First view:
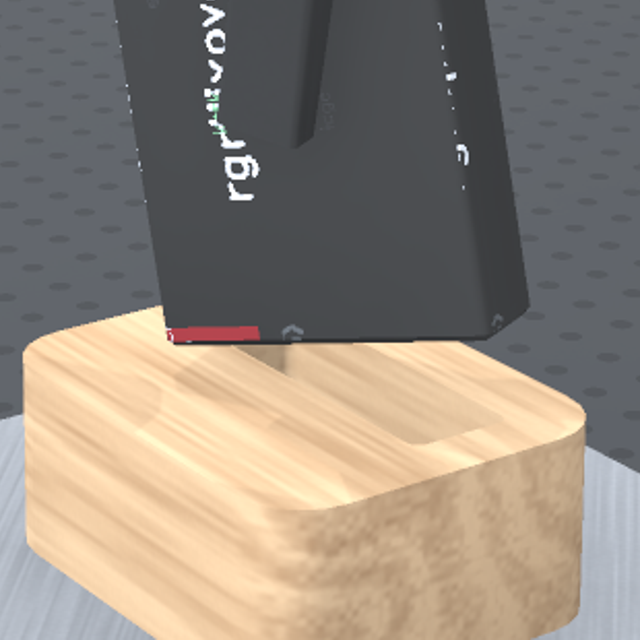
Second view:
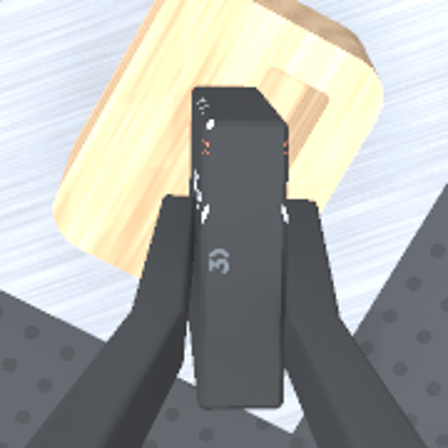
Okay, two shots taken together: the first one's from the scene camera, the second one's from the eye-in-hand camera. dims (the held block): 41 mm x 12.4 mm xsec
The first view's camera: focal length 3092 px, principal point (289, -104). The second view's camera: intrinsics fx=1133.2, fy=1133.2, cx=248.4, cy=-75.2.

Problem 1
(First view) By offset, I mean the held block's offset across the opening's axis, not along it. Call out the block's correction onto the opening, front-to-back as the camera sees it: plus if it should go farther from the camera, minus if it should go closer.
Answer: +4.8 mm
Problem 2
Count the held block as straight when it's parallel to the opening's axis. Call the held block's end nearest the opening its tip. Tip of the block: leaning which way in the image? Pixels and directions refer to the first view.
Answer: Right
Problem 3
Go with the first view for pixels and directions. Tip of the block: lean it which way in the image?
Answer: Left
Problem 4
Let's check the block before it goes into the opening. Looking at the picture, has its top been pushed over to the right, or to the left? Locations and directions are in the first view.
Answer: Left
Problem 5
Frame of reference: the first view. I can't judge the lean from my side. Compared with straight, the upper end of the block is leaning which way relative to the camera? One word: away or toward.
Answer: away
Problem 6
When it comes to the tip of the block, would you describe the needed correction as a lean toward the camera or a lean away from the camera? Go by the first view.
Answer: Away
